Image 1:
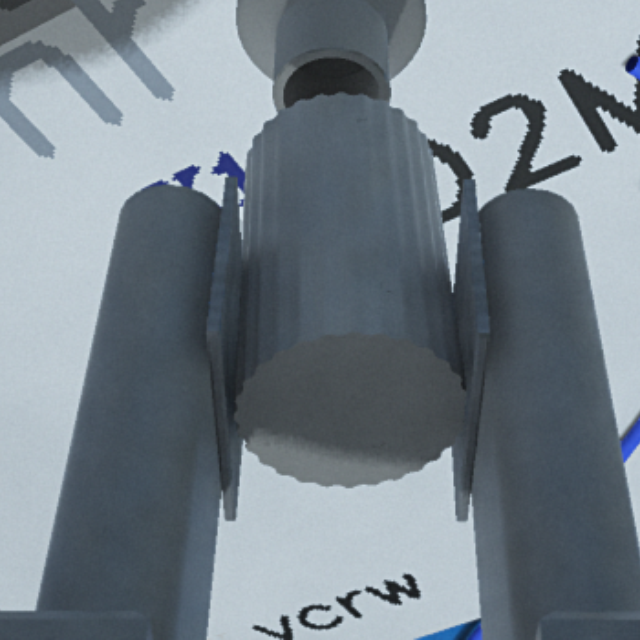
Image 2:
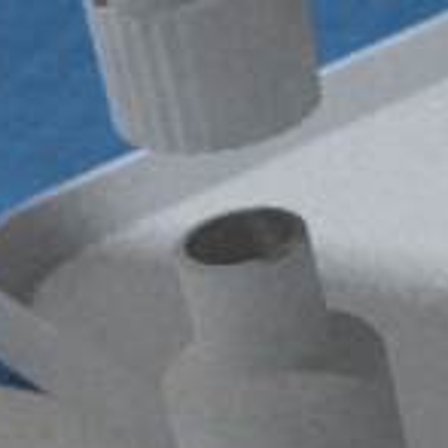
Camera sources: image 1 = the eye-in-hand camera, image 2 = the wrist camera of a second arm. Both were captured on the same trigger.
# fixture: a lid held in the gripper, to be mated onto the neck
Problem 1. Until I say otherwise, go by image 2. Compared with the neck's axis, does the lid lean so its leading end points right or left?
Left
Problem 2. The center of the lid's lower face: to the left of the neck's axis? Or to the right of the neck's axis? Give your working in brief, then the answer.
Leading end at [219, 107], neck at [240, 237]
Gap along the axis ≈ 12.0 mm
Pushed straight on, it lands at [252, 236]
Its miss has a component of 12.0 px right
Scale that way ≈ 11.48 px/mm
Offset = 12.0 / 11.48 = 1.0 mm
Answer: Right
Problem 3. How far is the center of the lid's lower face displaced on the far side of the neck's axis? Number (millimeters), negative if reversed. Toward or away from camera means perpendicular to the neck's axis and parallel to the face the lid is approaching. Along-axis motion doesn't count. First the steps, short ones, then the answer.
Image 2: leading end at [219, 107], neck at [240, 237]
Image 1: leading end at [339, 168], neck at [331, 96]
Let g be the gap along the axis, d the offset away from image 2's camera, and s the offset to the right in image 2
s ≈ 1.0 mm
In image 2 it looks 10.6 mm out along the axis: 0.9 g + 0.43 d = 10.6
In image 1 it looks 0.7 mm across the axis (right is positive): -0.95 d + 0.31 s = 0.7
Solving: g = 12.0 mm, d = -0.4 mm
Answer: -0.4
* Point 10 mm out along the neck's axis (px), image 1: [332, 161]
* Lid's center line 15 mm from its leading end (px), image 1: [345, 283]
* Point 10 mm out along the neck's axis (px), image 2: [212, 130]
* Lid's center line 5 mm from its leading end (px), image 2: [206, 50]
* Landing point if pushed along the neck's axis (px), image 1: [338, 89]
